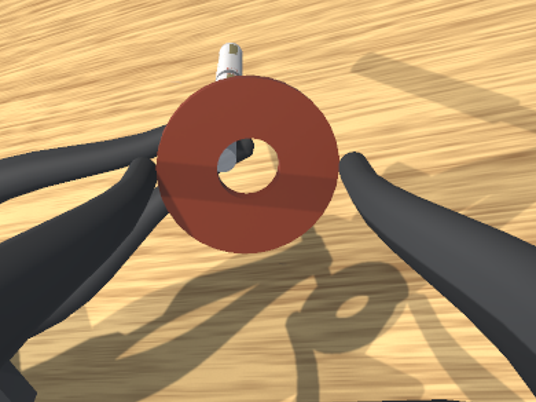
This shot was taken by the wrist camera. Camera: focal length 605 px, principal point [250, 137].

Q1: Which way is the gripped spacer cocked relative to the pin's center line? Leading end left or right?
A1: Left

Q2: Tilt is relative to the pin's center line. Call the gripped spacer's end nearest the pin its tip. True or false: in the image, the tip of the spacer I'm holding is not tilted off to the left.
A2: False

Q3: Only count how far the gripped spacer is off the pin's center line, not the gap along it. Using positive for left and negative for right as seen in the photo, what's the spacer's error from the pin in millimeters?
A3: -7 mm

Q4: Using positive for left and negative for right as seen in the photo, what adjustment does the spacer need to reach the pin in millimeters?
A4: +7 mm

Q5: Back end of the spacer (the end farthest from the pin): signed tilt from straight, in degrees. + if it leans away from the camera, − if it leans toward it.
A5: -6°

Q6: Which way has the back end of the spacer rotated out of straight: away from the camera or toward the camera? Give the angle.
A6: Toward the camera, 6°

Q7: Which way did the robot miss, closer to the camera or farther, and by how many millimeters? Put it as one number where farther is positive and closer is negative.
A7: -3 mm

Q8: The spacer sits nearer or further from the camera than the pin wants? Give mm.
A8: Nearer, 3 mm.

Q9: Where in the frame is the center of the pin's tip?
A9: [223, 160]

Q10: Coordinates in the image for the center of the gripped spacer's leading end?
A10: [247, 163]

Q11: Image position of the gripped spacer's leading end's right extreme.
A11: [335, 164]

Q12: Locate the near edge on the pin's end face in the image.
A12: [223, 148]

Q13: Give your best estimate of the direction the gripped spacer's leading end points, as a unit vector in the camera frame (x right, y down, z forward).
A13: [-0.09, -0.25, 0.96]

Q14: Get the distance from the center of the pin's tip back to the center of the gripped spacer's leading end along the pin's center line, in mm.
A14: 8 mm

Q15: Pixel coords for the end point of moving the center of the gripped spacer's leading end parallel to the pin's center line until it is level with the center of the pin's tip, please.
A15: [247, 152]

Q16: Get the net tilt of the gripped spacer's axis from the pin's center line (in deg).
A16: 7°

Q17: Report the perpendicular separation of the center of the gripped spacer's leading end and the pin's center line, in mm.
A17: 7 mm
